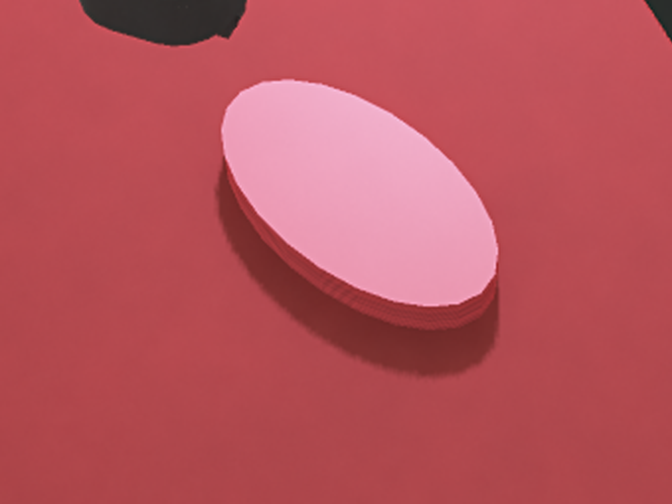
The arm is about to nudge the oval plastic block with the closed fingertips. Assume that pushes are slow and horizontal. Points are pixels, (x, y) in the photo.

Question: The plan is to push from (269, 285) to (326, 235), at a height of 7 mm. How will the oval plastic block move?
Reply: It slides along with almost no turn.
